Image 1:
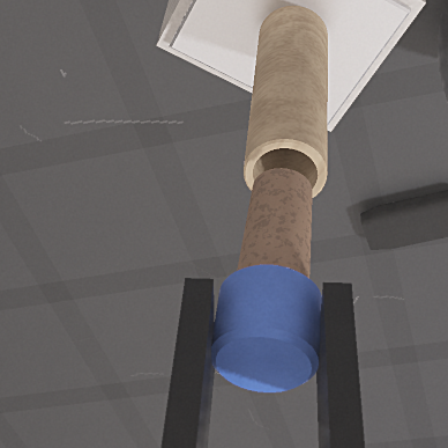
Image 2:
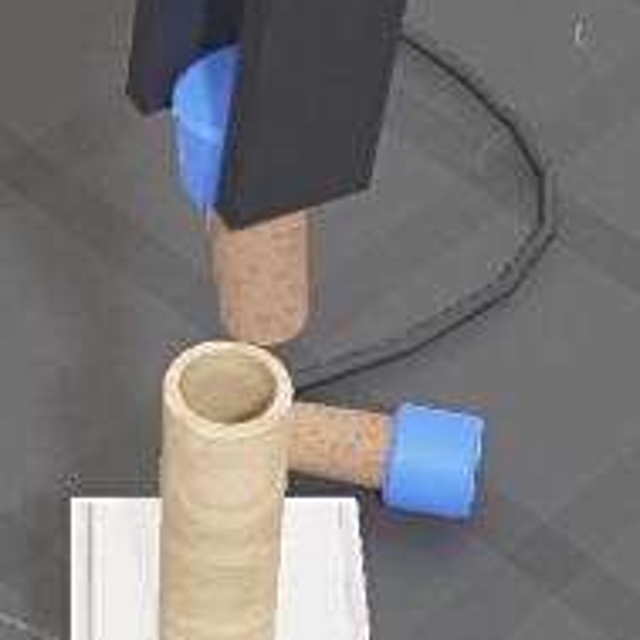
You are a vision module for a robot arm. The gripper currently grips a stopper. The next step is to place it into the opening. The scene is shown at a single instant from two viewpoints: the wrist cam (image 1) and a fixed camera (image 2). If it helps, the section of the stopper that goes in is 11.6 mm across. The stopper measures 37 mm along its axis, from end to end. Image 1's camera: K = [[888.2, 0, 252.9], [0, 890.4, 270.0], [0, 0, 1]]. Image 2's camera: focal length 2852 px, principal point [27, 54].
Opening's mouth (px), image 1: [285, 174]
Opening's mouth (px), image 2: [227, 386]
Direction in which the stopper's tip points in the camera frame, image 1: [0.10, -0.76, 0.65]
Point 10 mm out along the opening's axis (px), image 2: [230, 330]

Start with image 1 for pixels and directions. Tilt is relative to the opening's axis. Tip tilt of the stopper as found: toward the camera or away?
As found, the tip is tilted 5.2° toward the camera.

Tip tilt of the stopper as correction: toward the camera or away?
As correction, the tip should be tilted 5.2° away from the camera.
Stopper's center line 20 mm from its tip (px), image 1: [272, 278]
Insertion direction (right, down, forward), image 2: [0.01, 0.75, 0.67]

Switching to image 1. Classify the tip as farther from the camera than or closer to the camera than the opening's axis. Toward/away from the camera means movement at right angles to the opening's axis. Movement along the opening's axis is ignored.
Closer

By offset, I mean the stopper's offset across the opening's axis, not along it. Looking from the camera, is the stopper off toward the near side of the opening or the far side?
Near side
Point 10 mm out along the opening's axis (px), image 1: [283, 209]
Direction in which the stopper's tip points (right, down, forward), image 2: [0.11, 0.73, 0.67]
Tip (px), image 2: [264, 312]
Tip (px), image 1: [282, 190]
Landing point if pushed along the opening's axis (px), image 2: [260, 371]
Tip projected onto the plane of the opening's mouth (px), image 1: [284, 154]

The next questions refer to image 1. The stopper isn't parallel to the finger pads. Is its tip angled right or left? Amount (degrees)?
3.6 degrees right
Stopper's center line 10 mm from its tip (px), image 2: [259, 254]

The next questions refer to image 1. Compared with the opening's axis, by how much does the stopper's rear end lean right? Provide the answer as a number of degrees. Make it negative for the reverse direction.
-1.9

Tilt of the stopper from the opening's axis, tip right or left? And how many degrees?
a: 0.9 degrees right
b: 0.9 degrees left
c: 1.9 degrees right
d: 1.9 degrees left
c

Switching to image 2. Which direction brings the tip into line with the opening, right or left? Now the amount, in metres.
0.004 m left

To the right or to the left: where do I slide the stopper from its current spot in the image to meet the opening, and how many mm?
To the left, 4 mm
